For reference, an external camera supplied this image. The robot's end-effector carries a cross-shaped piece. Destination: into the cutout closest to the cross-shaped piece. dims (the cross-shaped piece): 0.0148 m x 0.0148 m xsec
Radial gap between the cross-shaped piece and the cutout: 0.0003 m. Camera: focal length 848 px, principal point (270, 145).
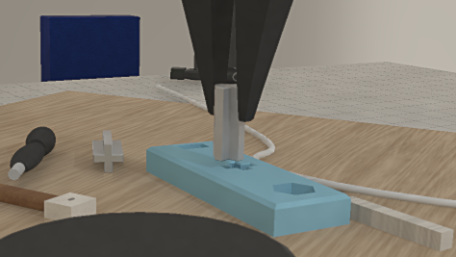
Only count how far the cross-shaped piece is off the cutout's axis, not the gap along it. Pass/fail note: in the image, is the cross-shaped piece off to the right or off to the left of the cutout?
Off to the left

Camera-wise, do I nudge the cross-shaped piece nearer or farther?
farther
